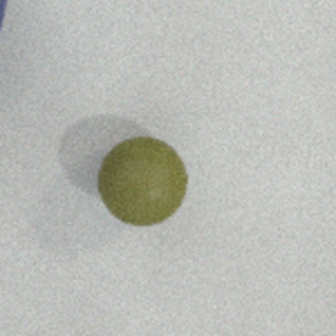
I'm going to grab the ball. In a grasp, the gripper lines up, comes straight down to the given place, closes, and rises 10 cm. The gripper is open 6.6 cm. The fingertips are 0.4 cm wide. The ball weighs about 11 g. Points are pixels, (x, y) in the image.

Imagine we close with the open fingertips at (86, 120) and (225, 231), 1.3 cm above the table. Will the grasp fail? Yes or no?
No
